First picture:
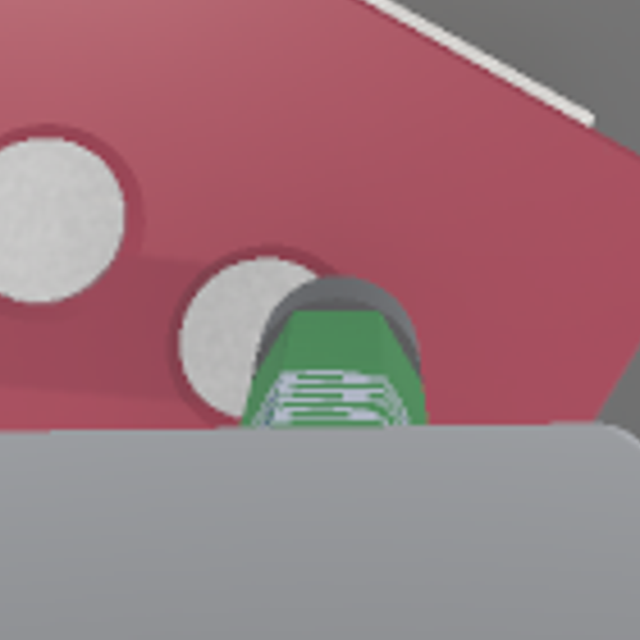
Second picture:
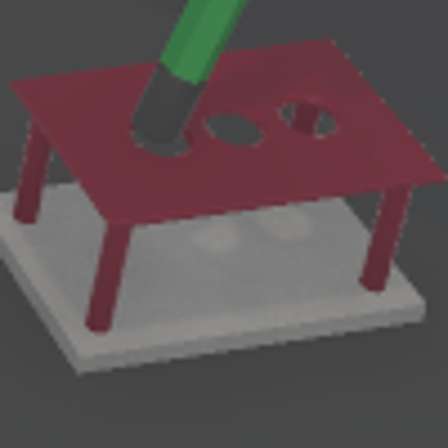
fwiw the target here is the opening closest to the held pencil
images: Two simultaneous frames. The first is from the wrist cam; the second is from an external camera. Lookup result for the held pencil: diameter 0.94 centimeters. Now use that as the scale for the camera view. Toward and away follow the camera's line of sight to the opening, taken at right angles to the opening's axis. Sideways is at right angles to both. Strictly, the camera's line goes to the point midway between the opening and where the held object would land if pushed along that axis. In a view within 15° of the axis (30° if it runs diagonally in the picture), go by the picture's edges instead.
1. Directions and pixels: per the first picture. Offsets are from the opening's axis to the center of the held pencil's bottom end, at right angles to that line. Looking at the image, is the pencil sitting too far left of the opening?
No
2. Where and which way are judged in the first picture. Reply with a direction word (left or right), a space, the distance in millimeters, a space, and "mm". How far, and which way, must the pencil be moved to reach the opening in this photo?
left 4 mm
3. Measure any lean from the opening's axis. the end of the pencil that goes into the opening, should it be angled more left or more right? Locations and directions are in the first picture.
left
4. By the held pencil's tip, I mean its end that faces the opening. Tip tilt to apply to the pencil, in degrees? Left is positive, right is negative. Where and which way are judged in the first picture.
+15.3°
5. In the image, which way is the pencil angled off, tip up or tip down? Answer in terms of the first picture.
Tip down
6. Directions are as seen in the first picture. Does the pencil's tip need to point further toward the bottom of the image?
No
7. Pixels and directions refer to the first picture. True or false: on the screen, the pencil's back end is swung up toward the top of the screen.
True
